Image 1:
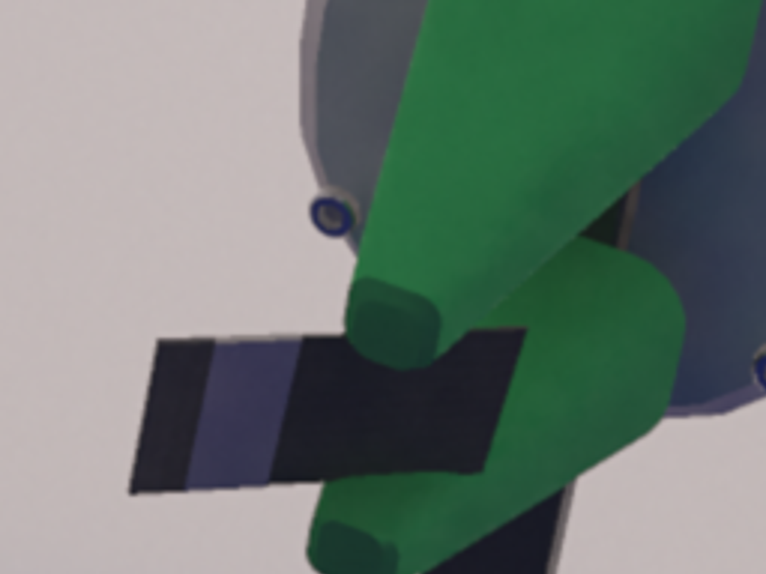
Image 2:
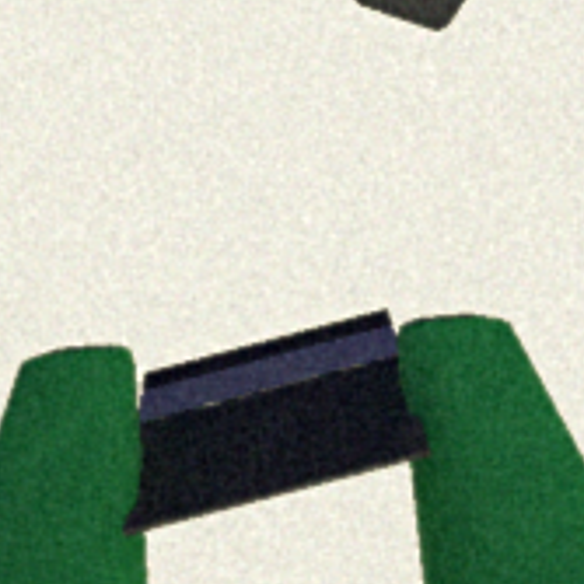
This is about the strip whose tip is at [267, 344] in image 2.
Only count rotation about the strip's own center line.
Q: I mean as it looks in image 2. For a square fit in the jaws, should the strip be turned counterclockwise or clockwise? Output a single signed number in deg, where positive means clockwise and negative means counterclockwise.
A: 10
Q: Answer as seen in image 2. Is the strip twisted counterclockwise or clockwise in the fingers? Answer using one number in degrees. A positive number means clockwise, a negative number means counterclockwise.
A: -10
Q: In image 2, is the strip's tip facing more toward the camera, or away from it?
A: away
